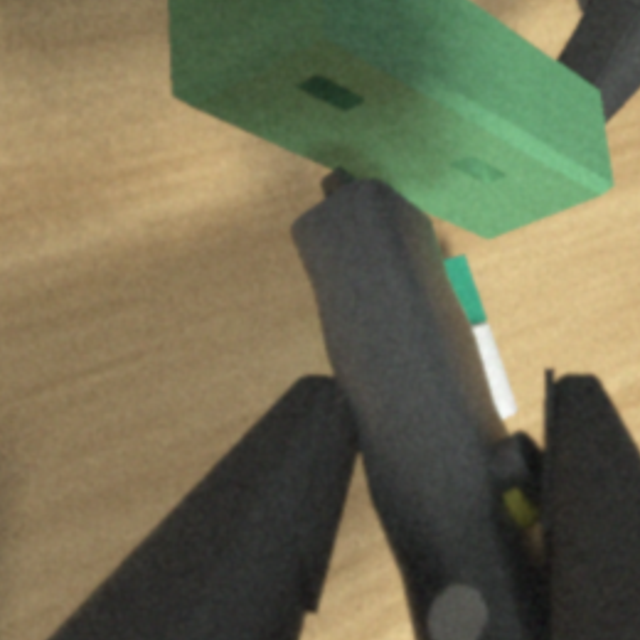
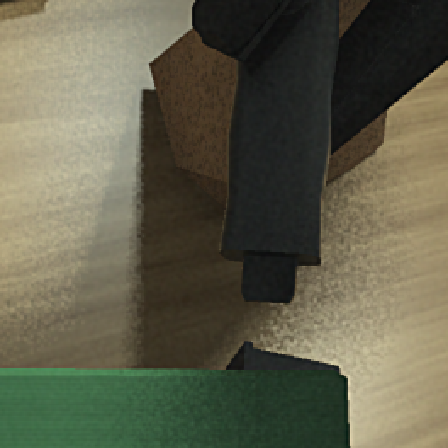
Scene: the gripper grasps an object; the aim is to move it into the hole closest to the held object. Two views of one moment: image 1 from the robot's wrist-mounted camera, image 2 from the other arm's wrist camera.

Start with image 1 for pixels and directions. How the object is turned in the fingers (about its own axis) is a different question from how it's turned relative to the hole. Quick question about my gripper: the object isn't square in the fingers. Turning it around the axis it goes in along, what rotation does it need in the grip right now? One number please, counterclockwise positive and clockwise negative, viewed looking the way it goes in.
-27.6°

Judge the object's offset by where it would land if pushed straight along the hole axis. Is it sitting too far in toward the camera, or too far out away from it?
Too far in toward the camera

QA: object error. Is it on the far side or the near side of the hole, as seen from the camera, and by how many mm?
Near side, 1.1 mm

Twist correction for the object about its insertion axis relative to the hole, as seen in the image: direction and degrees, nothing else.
counterclockwise 8.3°

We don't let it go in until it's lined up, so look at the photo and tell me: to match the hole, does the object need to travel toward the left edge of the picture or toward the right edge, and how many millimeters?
Toward the left edge, 0.9 mm

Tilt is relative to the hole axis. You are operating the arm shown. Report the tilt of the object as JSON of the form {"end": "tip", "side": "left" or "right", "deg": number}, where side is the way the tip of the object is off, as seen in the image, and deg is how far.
{"end": "tip", "side": "left", "deg": 10.6}

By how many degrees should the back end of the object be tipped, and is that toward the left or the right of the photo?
10.6°, toward the left.

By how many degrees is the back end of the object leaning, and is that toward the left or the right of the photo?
10.6°, toward the right.

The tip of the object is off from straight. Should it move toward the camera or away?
toward
